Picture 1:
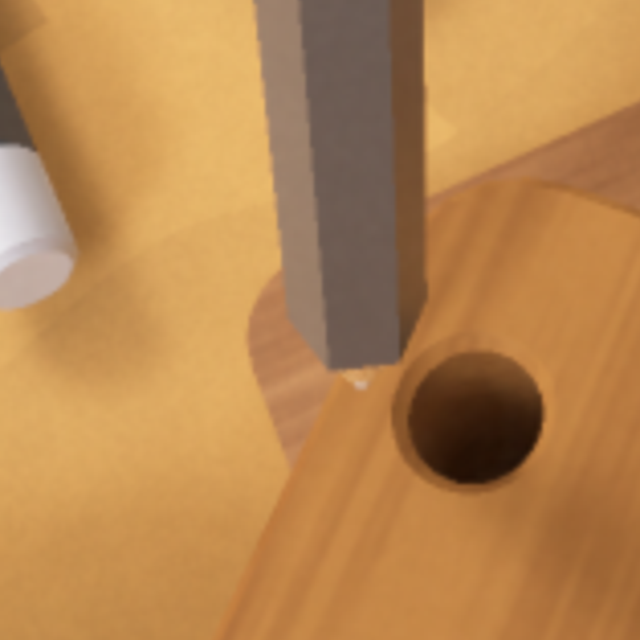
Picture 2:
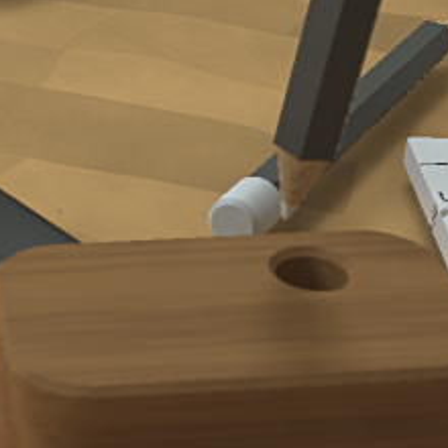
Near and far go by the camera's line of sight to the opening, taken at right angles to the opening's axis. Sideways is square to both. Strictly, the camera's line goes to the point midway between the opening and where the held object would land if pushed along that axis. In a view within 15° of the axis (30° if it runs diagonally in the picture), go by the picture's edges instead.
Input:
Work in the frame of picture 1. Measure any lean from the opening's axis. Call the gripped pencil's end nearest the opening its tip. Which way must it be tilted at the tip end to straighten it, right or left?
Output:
right

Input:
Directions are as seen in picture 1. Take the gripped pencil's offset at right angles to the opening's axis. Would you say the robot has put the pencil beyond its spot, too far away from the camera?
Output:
Yes

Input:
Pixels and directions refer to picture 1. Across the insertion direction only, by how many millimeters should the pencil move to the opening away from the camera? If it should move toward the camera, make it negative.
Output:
-4.5 mm

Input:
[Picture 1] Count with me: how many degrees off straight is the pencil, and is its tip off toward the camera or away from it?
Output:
4 degrees, away from the camera.

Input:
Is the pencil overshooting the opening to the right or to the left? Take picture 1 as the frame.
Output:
left

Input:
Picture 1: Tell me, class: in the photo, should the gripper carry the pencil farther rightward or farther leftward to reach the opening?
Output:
It should carry it farther rightward.

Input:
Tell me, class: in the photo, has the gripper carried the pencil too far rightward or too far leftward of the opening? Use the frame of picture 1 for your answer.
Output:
It has carried it too far leftward.
